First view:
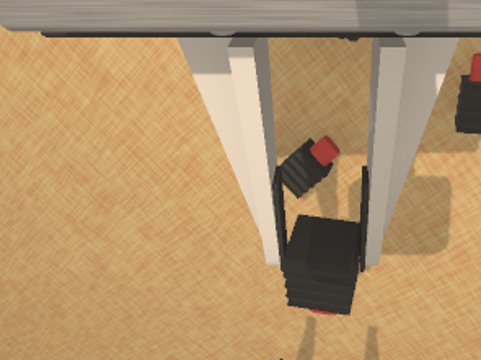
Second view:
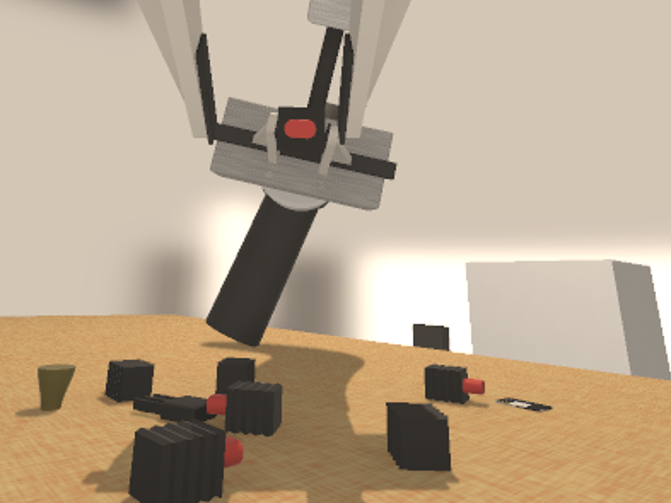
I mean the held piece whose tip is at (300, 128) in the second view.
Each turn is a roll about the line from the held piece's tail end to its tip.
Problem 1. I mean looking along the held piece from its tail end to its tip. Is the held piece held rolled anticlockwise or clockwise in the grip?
Clockwise

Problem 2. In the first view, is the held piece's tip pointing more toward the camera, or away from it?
Away

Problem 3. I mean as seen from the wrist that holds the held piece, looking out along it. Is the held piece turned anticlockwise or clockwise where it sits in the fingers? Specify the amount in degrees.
Clockwise, 11 degrees

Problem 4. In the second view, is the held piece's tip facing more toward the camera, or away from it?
Toward
